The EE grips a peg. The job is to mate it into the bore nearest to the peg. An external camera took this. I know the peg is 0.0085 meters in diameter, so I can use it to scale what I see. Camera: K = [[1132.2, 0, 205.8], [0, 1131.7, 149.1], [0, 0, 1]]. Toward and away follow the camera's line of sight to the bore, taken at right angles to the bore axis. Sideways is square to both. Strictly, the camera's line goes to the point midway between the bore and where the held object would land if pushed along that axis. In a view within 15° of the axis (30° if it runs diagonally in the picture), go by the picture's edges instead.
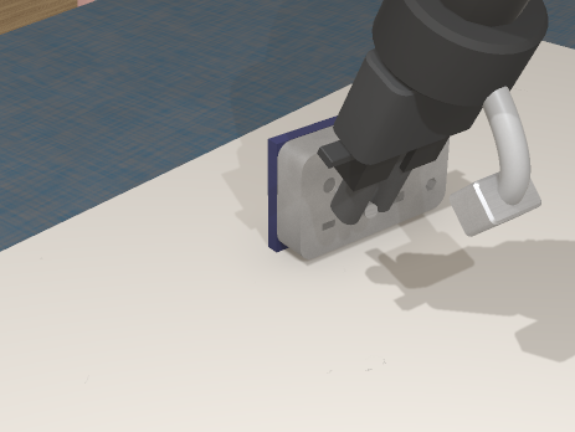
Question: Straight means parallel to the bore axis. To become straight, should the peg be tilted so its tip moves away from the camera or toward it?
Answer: It should be tilted so its tip moves toward the camera.
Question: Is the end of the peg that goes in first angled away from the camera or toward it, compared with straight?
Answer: away
